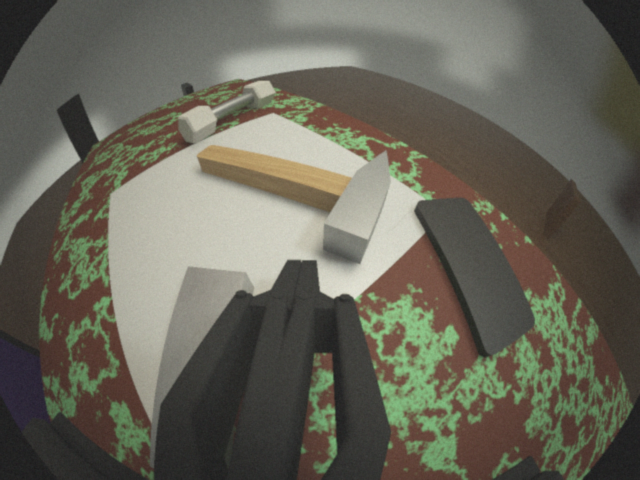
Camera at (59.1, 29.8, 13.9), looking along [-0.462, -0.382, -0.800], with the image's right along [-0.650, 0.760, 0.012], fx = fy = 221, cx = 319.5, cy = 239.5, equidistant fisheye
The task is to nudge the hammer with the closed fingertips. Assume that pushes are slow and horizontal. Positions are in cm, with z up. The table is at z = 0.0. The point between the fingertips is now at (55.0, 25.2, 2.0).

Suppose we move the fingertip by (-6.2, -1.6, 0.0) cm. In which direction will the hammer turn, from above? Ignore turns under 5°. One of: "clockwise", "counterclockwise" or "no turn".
no turn
